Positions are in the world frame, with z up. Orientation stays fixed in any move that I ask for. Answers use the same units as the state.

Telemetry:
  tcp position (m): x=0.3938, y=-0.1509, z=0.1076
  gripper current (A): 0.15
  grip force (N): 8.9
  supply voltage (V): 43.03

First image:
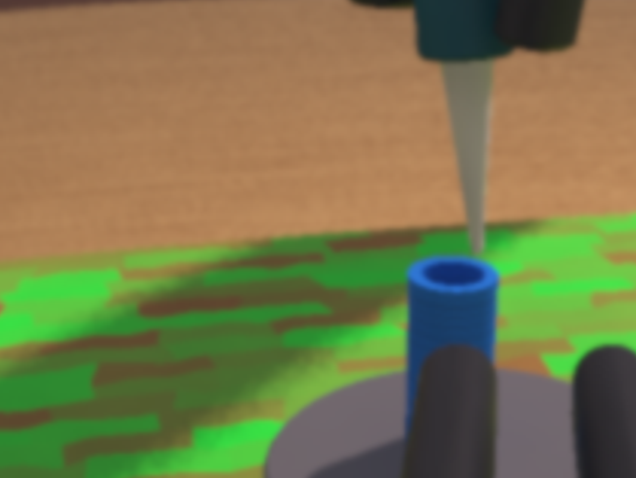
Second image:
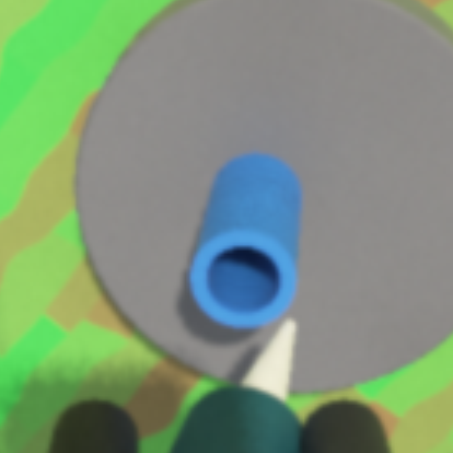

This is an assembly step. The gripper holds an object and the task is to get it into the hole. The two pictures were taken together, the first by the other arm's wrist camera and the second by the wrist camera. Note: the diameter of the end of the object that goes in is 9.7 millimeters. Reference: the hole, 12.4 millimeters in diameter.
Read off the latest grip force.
8.9 N
